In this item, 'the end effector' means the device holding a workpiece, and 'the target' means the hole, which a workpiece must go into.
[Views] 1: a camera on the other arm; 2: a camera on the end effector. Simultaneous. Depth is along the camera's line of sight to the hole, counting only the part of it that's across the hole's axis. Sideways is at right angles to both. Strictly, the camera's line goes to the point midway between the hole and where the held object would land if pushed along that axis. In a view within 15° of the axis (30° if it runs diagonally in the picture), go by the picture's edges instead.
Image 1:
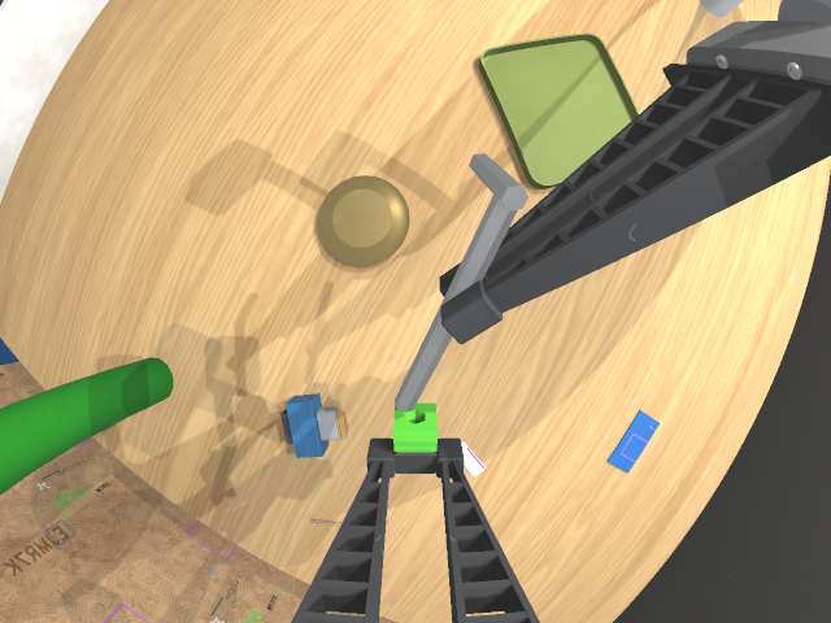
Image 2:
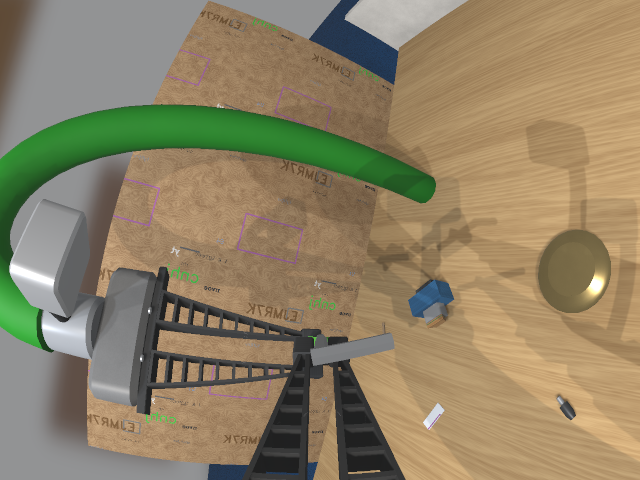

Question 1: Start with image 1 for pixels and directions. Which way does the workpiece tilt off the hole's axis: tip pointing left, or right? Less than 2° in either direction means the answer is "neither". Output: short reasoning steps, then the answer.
Tip at (403, 405)
50 mm back along its center line: (460, 294)
If it were straight, that would be at (401, 274)
The difference has a component of 58.0 px right
At about 3.32 px/mm, that's 58.0 / 3.32 = 17.5 mm
Its rear end leans asin(17.5 / 50) = 20° that way, so its tip points left
Answer: Left
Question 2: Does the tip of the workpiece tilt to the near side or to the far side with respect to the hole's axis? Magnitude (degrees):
Far side, 10°
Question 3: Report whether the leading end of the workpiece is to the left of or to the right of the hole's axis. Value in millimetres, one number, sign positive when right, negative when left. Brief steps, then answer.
Tip at (403, 405), hole at (415, 416)
Gap along the axis ≈ 5.8 mm
Pushed straight in, it lands at (403, 417)
Its miss has a component of 12.0 px left
Scale that way ≈ 2.69 px/mm
Offset = 12.0 / 2.69 = 4.5 mm
Answer: -4.5
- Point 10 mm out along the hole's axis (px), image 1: (415, 395)
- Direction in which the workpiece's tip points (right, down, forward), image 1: [-0.35, 0.78, 0.52]
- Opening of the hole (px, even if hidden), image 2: (320, 347)
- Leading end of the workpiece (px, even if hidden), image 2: (321, 339)
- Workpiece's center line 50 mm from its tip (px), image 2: (321, 346)
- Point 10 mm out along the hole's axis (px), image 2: (323, 343)
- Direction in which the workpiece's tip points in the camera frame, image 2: [0.00, 0.24, 0.97]
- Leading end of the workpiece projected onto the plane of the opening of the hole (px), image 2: (319, 341)
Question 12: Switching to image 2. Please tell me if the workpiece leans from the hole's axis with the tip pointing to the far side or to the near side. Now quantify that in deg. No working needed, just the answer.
Far side, 22°
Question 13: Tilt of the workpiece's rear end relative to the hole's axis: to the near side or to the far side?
Near side
